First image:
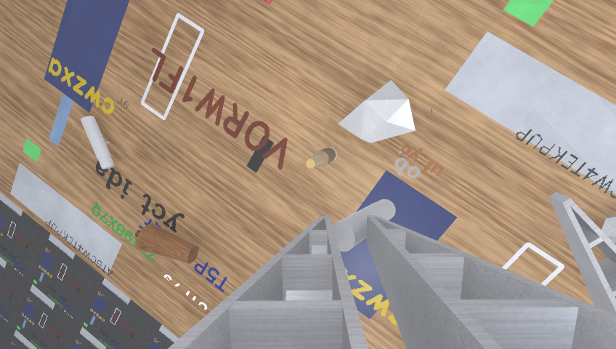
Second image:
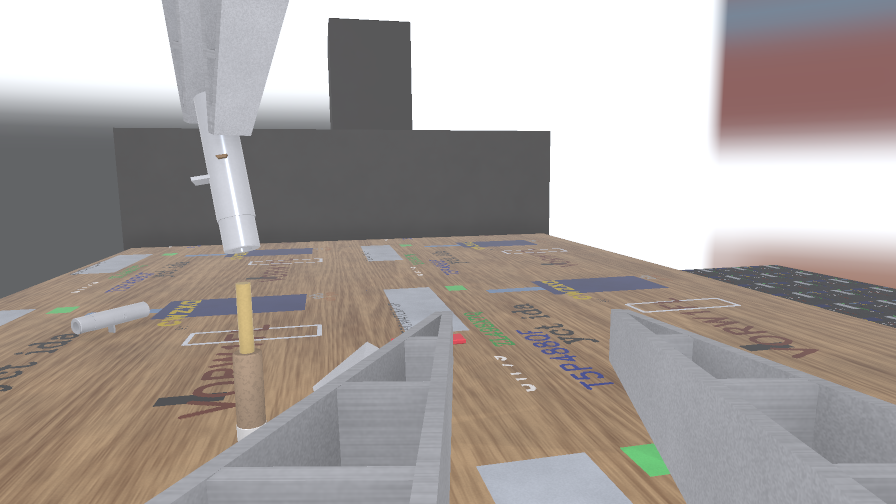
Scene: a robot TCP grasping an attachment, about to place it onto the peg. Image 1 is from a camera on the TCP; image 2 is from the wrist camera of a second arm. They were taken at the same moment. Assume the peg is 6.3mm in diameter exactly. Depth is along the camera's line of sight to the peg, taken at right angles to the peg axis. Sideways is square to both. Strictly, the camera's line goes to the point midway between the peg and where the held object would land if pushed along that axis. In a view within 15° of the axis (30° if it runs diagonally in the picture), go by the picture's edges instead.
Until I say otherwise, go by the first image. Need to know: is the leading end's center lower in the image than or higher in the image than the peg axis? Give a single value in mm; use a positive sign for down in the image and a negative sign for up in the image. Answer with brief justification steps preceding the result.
Leading end at (385, 209), peg at (310, 163)
Gap along the axis ≈ 21.5 mm
Pushed straight on, it lands at (385, 200)
Its miss has a component of 33.1 px down in the image
Scale that way ≈ 1.51 px/mm
Offset = 33.1 / 1.51 = 21.9 mm
Answer: 21.9

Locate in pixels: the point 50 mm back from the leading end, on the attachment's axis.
(346, 233)

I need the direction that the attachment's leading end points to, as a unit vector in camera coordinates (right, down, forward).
[0.55, -0.14, 0.82]

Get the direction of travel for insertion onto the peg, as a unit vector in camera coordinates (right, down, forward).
[0.26, -0.18, 0.95]

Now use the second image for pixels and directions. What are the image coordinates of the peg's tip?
(243, 283)

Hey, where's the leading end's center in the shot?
(242, 249)

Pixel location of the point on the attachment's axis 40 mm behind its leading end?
(221, 139)

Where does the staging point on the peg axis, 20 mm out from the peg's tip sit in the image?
(240, 237)

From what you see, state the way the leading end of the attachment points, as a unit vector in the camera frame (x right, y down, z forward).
[0.23, 0.97, -0.10]

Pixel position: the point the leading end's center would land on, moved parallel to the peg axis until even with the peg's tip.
(246, 310)
